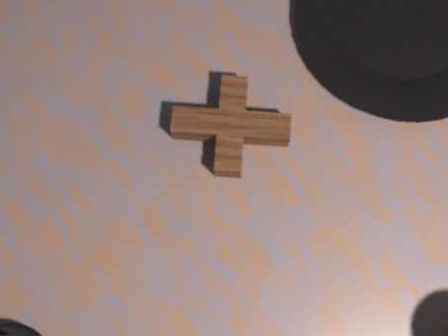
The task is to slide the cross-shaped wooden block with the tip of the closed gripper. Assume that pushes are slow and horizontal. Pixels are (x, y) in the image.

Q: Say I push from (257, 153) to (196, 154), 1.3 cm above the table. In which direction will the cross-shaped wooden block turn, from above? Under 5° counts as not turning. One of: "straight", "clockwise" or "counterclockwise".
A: clockwise
